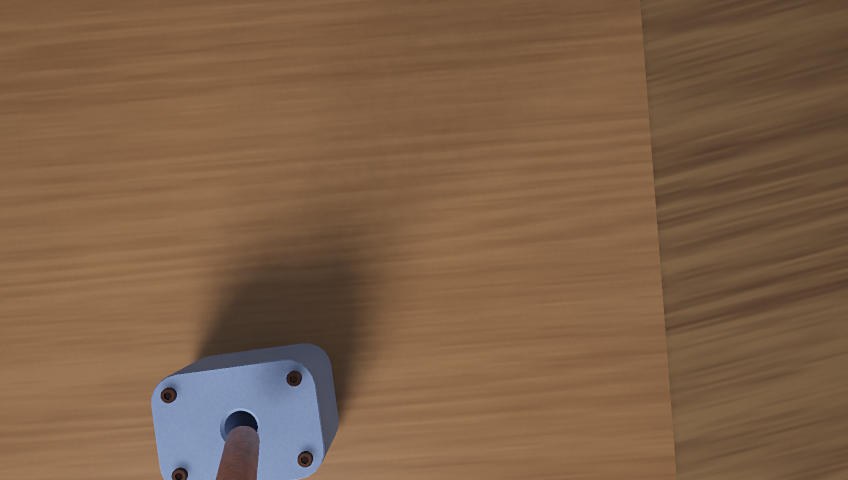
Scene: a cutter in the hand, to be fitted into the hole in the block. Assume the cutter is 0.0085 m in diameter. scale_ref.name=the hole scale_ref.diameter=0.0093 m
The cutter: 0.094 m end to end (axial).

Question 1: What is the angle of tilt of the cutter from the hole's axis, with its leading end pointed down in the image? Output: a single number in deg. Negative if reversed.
+0.4
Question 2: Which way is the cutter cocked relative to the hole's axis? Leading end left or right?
left
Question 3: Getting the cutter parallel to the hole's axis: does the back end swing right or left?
left
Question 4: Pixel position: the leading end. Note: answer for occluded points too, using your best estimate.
[242, 441]
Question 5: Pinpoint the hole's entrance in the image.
[240, 428]
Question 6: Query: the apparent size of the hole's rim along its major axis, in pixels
34 px
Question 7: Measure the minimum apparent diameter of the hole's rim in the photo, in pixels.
33 px
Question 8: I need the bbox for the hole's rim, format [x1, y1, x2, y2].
[223, 411, 256, 445]
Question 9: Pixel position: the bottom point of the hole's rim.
[240, 445]
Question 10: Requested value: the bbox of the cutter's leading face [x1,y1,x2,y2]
[229, 428, 256, 454]
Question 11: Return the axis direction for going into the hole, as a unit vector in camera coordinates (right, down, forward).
[0.01, -0.01, 1.00]
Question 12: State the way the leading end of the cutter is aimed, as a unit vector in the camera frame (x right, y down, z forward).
[-0.21, 0.00, 0.98]
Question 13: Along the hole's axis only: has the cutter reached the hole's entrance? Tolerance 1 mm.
no
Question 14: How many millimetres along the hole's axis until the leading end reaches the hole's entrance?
11.4 mm
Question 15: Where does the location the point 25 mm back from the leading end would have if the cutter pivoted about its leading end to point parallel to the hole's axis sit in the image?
[210, 475]
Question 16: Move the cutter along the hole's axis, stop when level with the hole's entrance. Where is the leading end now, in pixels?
[254, 429]
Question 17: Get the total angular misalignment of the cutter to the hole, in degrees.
13.1 deg
